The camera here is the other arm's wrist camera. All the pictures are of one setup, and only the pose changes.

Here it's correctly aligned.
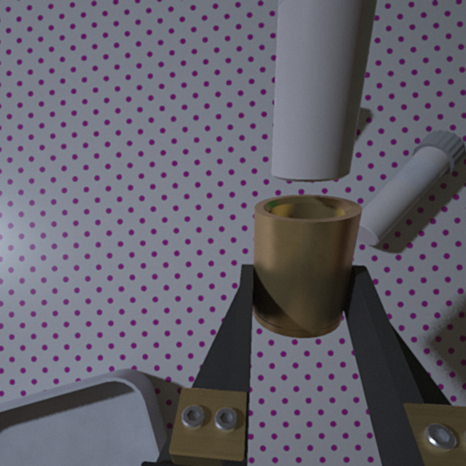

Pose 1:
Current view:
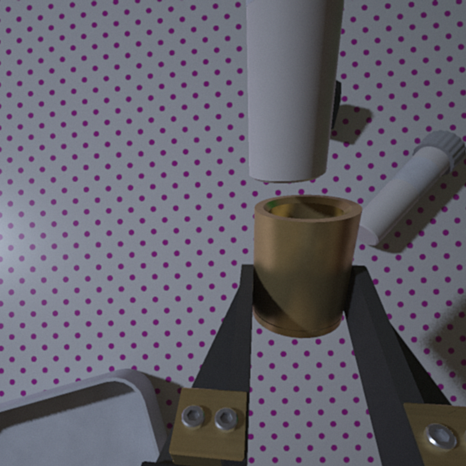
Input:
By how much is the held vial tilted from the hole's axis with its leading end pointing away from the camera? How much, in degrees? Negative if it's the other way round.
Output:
3
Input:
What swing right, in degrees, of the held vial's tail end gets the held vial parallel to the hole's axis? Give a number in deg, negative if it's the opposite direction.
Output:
1
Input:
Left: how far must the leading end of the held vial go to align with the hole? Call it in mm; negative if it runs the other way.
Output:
-7.4
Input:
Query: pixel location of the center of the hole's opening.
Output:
(306, 206)
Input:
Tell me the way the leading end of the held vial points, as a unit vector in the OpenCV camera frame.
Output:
[0.09, 0.84, 0.53]
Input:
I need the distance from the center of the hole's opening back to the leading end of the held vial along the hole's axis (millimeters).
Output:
10.9

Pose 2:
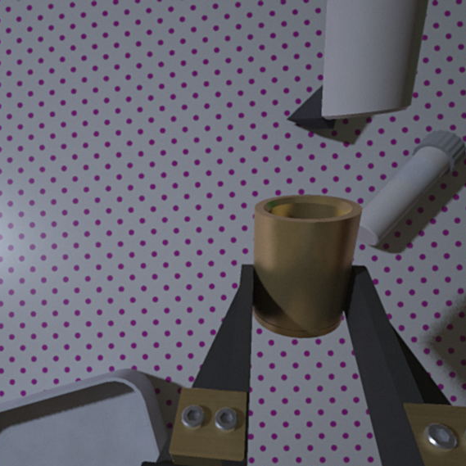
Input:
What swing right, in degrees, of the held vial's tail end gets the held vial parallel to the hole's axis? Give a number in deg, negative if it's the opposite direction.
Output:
4
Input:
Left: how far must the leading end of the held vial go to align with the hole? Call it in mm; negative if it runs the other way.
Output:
14.3
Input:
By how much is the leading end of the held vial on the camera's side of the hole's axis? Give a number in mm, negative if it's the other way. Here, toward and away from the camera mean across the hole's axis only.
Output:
-7.6
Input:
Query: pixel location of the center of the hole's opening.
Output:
(306, 206)
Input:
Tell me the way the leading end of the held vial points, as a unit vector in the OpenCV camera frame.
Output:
[0.12, 0.86, 0.50]
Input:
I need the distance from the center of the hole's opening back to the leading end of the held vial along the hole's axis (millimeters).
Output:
27.7
